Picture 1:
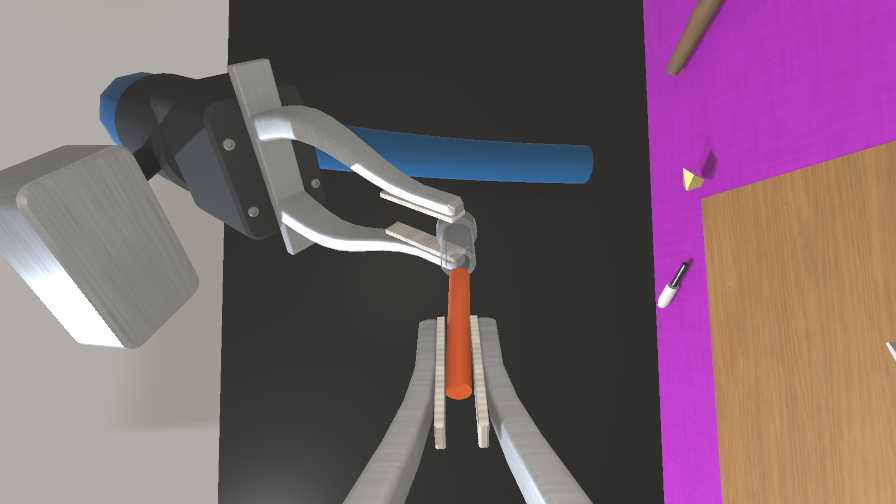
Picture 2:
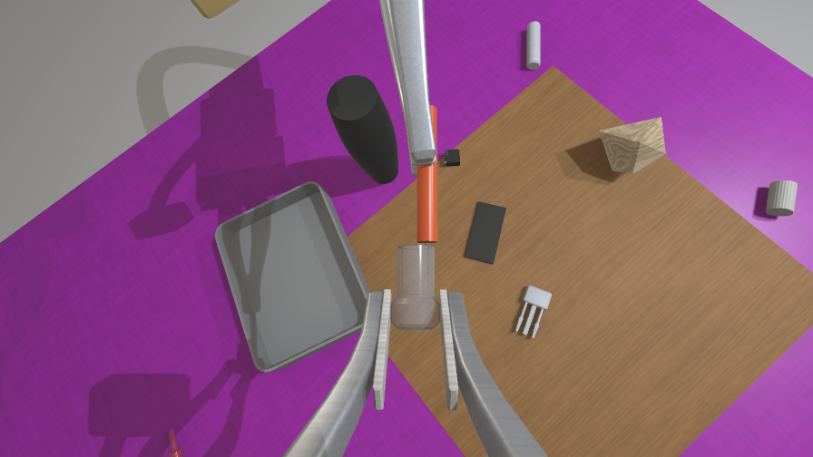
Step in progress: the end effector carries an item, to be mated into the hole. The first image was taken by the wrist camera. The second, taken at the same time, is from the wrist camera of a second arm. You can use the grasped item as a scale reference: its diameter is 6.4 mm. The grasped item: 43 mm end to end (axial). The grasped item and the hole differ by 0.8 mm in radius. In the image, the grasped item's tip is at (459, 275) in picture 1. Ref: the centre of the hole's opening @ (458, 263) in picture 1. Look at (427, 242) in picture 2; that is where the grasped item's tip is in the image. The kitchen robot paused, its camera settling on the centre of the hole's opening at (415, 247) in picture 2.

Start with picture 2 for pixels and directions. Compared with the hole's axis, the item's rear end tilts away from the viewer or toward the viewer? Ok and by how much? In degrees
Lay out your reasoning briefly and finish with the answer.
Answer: Tip at (427, 242)
20 mm back along its center line: (427, 178)
If it were straight, that would be at (426, 179)
The difference has a component of 0.8 px toward the viewer
At about 0.99 px/mm, that's 0.8 / 0.99 = 0.8 mm
Its rear end leans asin(0.8 / 20) = 2° that way, so its tip points away from the viewer
Final answer: 2 degrees toward
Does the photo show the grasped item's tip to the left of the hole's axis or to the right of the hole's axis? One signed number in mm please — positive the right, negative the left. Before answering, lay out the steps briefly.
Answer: Tip at (427, 242), hole at (415, 247)
Gap along the axis ≈ 1.7 mm
Pushed straight in, it lands at (427, 247)
Its miss has a component of 12.0 px to the right
Scale that way ≈ 3.27 px/mm
Offset = 12.0 / 3.27 = 3.7 mm
Final answer: 3.7
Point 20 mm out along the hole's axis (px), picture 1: (460, 306)
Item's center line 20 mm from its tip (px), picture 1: (458, 320)
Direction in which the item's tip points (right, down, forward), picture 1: [0.03, -0.58, 0.81]
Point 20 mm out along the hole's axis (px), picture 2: (415, 184)
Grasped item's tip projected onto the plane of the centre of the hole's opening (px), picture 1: (459, 272)
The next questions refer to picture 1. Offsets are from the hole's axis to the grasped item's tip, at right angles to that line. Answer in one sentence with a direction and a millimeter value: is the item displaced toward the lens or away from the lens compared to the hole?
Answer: It is displaced 3.7 mm away from the lens.
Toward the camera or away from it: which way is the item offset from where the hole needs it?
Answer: Away
